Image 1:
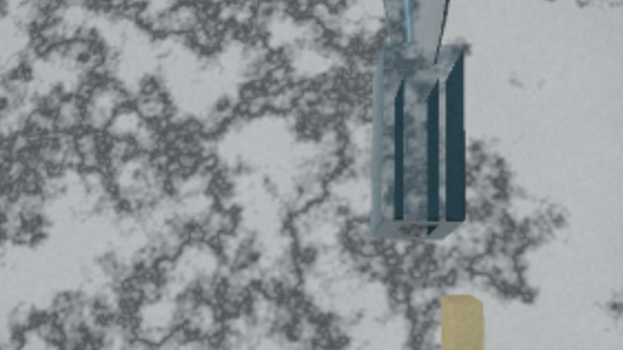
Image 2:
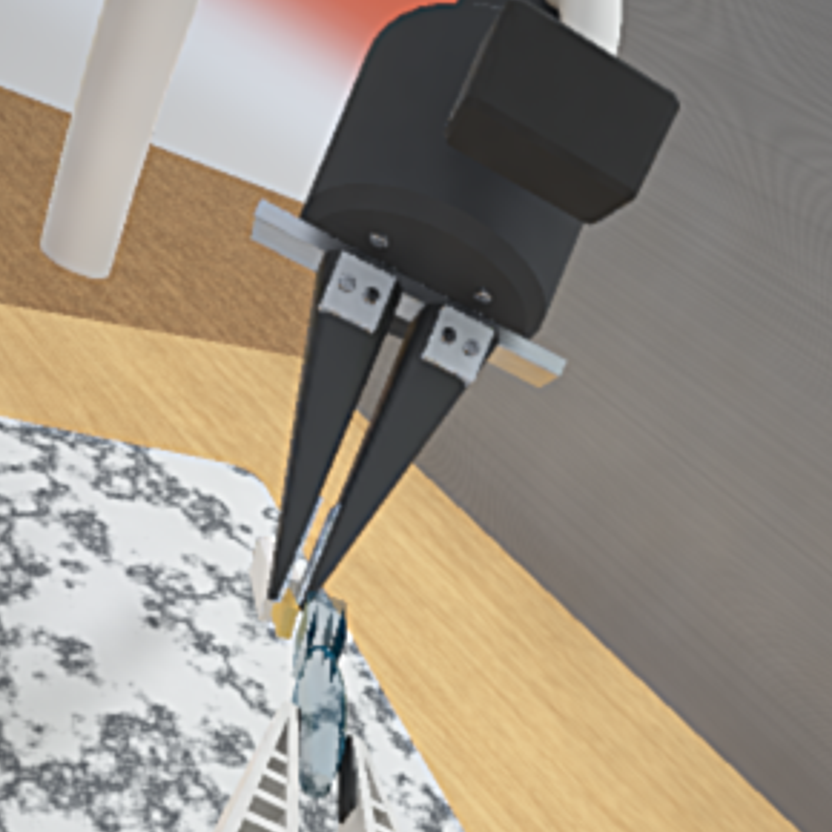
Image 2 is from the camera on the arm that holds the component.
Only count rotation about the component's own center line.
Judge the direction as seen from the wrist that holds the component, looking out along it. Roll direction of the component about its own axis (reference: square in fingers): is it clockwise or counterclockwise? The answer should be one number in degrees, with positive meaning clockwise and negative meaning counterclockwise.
-14
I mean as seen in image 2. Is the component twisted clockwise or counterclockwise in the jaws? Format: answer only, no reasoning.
Counterclockwise
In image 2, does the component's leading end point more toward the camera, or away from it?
Away
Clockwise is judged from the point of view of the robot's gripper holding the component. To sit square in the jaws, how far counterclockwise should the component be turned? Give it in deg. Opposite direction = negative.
-14
